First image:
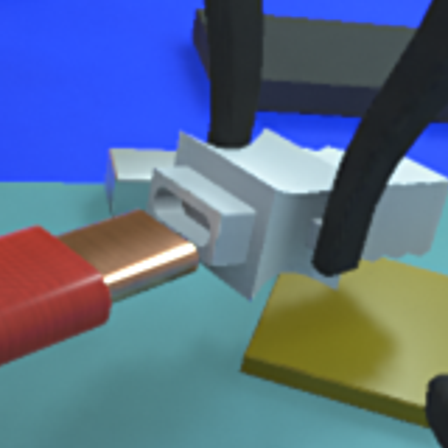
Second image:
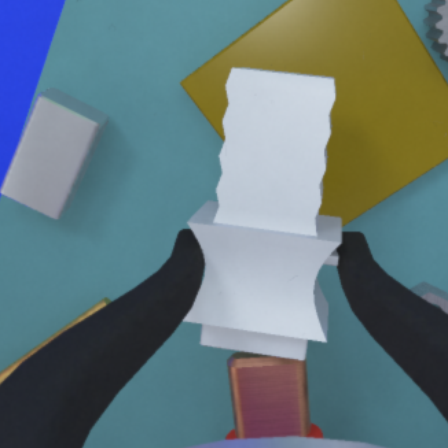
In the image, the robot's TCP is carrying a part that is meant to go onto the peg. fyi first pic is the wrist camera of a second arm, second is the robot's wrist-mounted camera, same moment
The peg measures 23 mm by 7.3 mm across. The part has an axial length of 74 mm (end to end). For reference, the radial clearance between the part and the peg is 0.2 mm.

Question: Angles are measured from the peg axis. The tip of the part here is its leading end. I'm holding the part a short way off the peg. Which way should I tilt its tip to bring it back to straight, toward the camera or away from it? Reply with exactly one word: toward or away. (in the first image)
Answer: toward
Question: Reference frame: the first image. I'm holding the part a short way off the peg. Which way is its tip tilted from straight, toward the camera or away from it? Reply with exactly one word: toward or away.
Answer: away
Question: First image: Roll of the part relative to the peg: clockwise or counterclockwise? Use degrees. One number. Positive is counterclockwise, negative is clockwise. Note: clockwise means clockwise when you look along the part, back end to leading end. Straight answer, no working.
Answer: -6
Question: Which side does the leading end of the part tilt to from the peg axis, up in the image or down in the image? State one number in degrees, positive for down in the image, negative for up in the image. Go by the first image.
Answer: -12
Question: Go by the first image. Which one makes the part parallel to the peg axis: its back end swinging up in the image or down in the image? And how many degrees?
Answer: 12° up
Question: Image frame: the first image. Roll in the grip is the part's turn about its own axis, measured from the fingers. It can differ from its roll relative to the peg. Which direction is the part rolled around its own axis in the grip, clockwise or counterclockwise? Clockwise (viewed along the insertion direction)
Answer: clockwise
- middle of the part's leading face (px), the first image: x=181, y=216
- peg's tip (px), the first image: x=170, y=238
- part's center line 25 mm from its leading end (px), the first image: x=266, y=209
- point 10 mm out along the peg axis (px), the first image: x=202, y=227
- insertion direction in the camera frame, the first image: [-0.74, 0.34, -0.58]
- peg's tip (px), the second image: x=265, y=353
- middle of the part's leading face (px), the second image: x=254, y=343
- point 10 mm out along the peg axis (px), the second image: x=262, y=322
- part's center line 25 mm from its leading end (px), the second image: x=264, y=258
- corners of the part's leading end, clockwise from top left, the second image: x=208, y=327, x=307, y=341, x=305, y=361, x=199, y=345
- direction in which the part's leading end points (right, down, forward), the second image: [-0.10, 0.96, 0.26]
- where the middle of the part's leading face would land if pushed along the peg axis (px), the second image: x=256, y=359
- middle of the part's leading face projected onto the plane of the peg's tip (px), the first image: x=164, y=222
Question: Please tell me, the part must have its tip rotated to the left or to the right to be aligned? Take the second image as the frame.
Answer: To the right.
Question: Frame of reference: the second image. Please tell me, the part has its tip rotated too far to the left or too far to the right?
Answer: Too far to the left.
